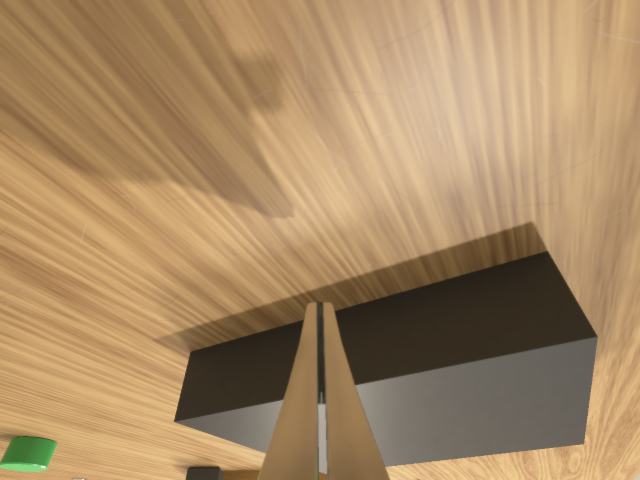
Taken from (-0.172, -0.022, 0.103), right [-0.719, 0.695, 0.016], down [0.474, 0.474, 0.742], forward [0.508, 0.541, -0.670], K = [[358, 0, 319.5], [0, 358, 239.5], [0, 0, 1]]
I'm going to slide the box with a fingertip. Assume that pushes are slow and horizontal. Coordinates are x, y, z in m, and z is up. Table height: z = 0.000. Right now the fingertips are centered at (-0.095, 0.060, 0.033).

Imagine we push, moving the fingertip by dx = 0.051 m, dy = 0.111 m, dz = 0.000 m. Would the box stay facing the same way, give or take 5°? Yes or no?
Yes

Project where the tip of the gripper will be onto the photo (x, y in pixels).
(386, 406)

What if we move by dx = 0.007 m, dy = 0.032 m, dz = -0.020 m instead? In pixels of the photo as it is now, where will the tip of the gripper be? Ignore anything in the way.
(356, 299)

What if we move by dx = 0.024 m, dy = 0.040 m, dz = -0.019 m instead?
(340, 321)
